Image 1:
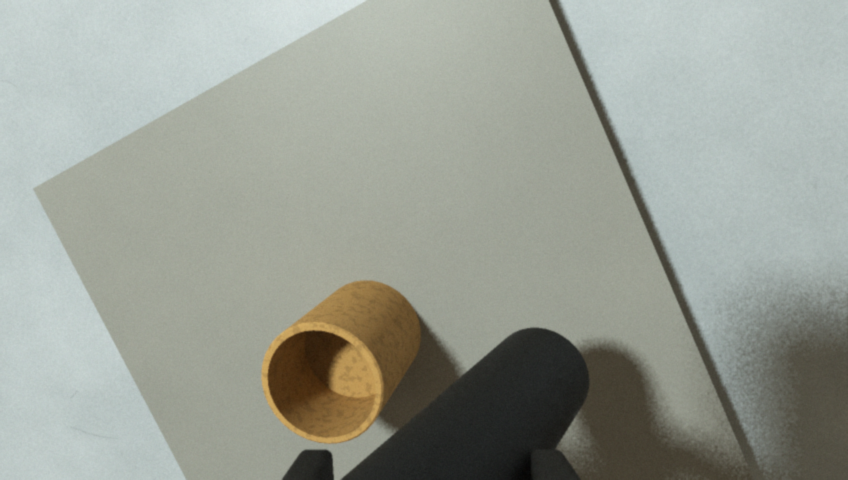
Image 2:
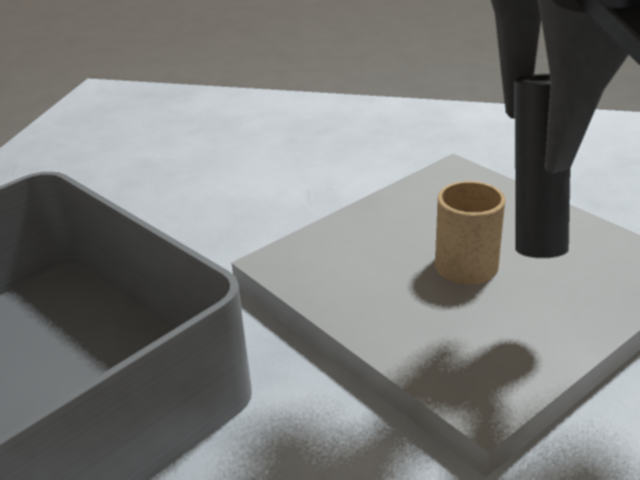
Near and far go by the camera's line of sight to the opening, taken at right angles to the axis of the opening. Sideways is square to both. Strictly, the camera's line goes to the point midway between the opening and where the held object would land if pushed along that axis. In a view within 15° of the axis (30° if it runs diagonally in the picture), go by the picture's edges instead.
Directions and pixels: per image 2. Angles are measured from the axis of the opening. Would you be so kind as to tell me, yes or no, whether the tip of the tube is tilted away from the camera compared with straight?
No
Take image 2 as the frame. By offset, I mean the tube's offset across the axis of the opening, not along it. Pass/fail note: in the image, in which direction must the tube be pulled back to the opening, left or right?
Left
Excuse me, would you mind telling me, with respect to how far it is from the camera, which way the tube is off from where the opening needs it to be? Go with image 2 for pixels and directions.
Too near the camera
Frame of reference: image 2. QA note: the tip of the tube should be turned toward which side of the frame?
Left
